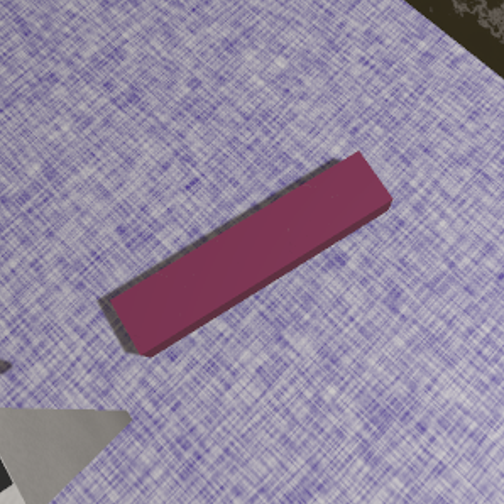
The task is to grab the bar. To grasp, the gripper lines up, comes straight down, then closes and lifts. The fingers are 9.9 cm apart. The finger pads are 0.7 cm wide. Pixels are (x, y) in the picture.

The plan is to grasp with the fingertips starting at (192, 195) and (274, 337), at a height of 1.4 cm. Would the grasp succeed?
Yes
